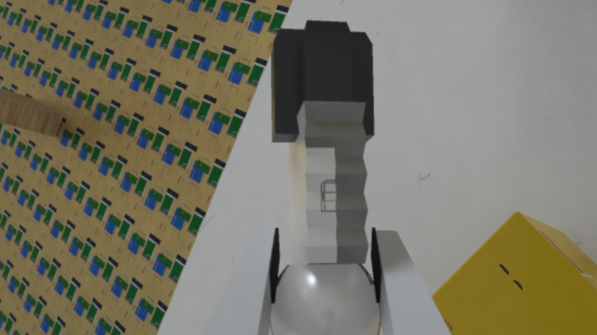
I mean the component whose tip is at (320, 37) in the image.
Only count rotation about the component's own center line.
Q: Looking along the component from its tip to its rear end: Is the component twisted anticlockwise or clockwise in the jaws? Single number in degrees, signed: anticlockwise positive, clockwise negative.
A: 9

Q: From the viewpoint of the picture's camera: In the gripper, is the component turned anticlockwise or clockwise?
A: clockwise
